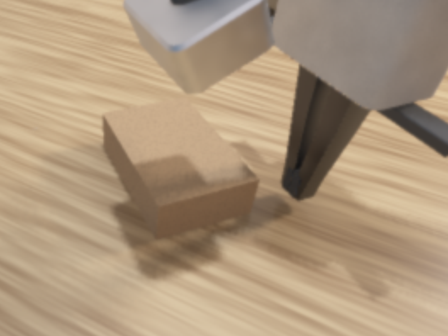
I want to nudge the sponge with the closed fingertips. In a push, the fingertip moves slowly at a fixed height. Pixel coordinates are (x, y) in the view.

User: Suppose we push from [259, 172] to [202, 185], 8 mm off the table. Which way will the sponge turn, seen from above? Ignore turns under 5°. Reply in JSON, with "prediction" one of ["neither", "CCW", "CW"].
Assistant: {"prediction": "CW"}

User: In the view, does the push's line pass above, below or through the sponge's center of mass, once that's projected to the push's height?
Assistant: Below it

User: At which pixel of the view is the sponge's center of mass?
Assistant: [172, 160]

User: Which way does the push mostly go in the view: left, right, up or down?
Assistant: left
